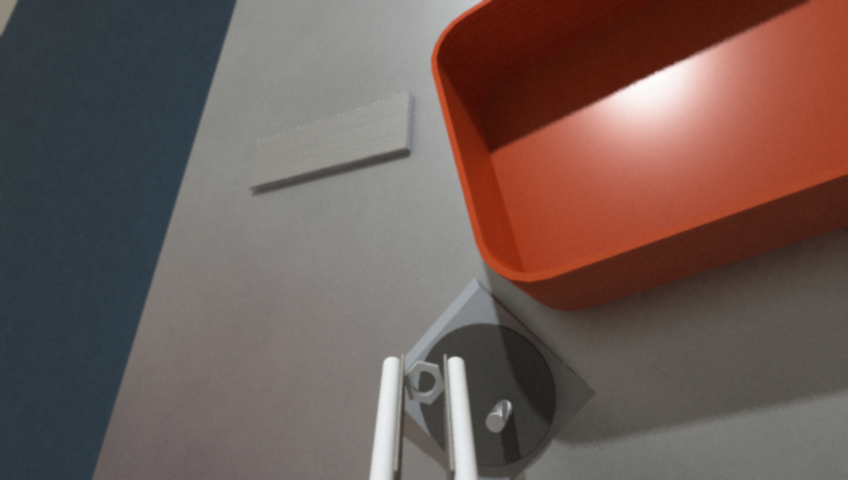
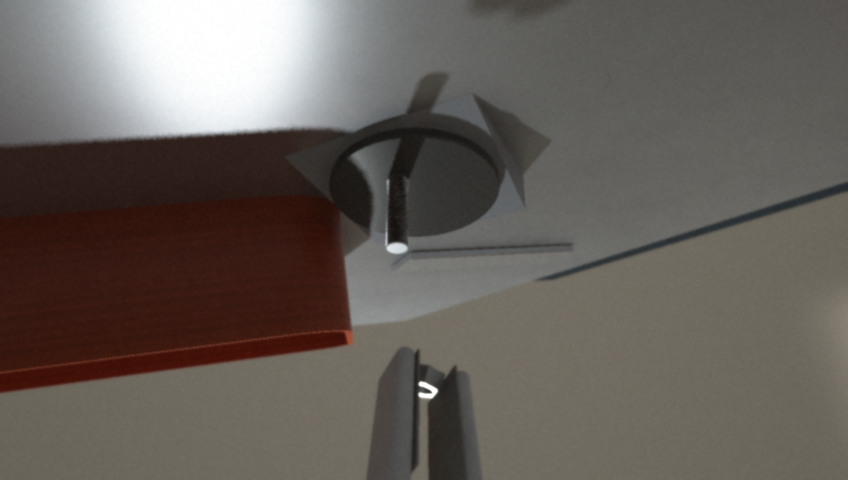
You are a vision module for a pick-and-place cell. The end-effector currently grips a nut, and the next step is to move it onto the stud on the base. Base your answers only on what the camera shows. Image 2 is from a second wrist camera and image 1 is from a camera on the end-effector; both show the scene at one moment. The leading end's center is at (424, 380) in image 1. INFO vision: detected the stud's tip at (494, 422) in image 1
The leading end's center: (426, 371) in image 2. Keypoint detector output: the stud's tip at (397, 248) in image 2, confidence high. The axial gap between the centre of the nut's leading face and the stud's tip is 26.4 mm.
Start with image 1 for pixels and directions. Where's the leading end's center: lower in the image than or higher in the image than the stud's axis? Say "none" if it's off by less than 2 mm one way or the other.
higher

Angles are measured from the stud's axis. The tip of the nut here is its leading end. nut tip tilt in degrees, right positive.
-17

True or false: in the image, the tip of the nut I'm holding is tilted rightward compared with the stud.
False
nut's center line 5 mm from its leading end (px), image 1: (424, 383)
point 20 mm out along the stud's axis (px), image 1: (483, 440)
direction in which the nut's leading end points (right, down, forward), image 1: [0.00, 0.15, 0.99]
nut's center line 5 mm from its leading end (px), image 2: (421, 389)
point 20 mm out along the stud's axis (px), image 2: (396, 321)
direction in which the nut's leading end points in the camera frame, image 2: [0.25, -0.78, 0.57]
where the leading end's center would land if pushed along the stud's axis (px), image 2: (424, 282)
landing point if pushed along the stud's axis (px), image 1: (447, 367)
